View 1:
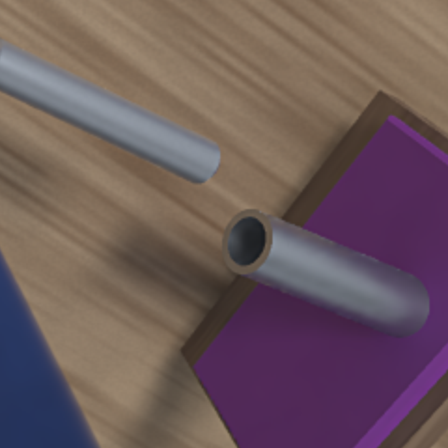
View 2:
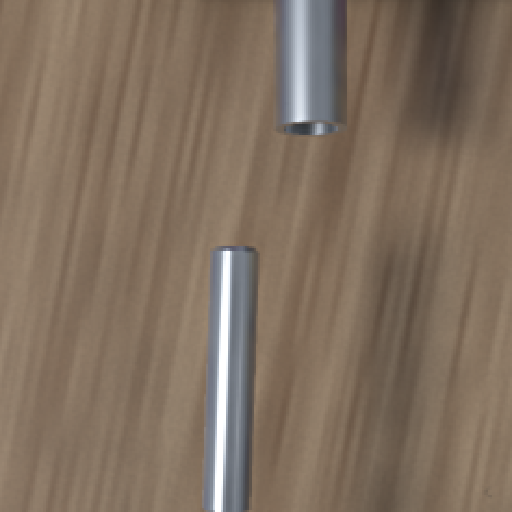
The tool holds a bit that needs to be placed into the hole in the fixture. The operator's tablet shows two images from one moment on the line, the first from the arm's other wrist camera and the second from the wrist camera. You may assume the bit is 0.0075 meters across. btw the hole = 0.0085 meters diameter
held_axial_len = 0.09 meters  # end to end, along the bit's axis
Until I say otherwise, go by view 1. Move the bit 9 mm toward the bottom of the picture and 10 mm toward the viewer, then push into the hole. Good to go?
No. That move goes the wrong way. Tilt the bit's back end 2.5 degrees toward the bottom of the picture, pivoting on its leading end. Shift the bit 9 mm toward the bottom of the picture and 10 mm away from the viewer. Then slide it straight in.
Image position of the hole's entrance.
[246, 241]
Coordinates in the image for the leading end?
[206, 163]
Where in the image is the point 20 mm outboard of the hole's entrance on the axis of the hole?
[146, 199]
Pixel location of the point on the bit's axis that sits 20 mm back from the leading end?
[97, 111]
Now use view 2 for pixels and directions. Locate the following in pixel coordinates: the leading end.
[235, 247]
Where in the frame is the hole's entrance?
[310, 129]
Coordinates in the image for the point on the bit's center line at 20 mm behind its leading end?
[230, 379]
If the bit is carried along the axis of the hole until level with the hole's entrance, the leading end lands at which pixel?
[235, 120]
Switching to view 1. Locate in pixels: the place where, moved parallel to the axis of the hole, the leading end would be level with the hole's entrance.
[307, 206]
